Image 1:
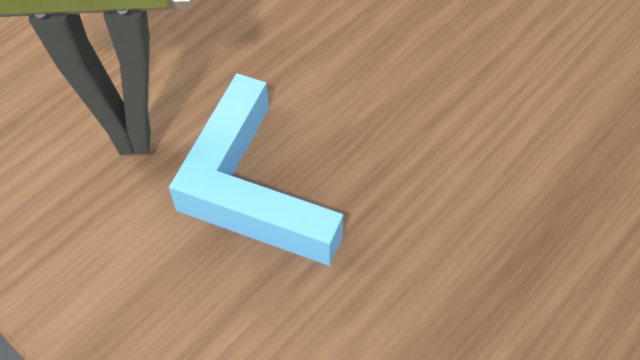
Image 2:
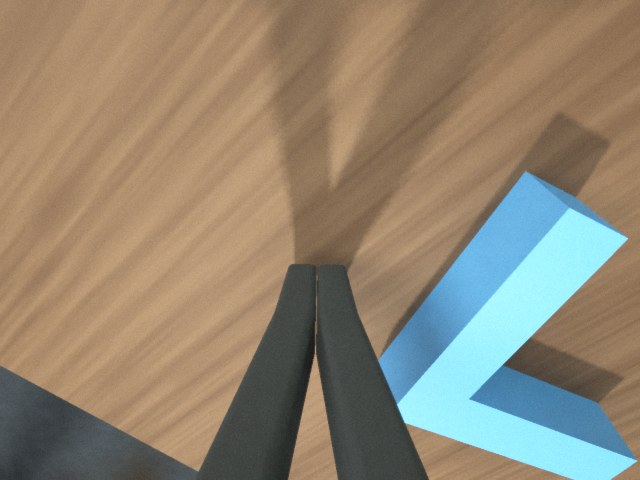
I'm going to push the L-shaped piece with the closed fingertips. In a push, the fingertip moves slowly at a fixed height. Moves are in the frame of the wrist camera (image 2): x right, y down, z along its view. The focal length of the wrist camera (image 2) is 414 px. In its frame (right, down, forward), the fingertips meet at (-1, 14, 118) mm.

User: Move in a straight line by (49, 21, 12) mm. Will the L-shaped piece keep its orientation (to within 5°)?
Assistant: Yes.

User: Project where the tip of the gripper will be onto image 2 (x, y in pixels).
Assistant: (472, 350)

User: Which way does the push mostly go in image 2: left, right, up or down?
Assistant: right

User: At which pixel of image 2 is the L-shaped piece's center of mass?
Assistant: (500, 365)

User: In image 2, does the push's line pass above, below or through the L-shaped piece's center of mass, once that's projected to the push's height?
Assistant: Through it

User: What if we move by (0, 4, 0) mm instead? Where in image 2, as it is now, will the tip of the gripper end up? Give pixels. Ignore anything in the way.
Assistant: (316, 303)

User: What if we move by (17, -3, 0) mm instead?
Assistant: (376, 279)
